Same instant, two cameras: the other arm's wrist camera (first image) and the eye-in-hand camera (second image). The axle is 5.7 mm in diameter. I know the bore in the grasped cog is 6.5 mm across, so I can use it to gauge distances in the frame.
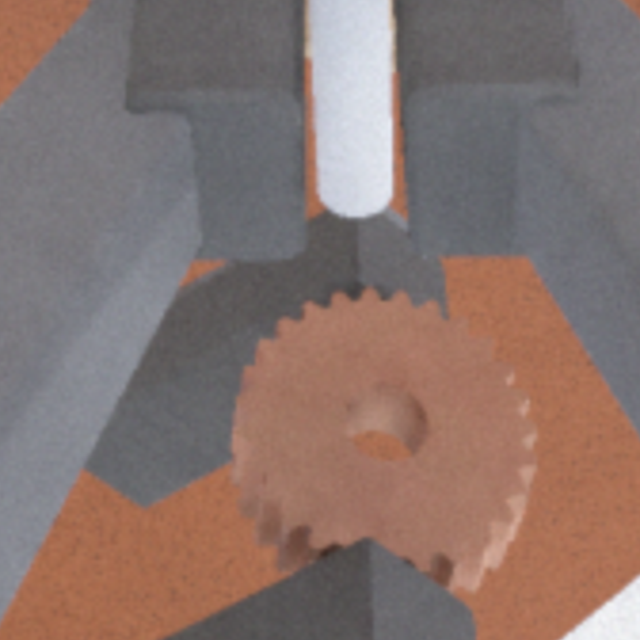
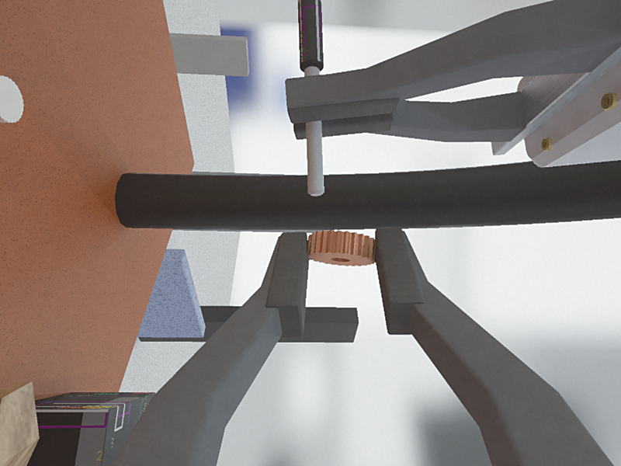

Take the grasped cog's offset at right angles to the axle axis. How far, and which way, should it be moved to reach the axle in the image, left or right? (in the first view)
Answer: 1.8 mm left

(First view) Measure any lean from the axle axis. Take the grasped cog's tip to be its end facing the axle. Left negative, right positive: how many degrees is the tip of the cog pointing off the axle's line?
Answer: 7.3°

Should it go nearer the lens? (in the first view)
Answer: No

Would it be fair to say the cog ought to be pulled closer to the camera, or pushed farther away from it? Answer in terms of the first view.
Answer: pushed

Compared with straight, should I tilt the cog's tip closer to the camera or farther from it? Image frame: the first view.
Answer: Farther from the camera.
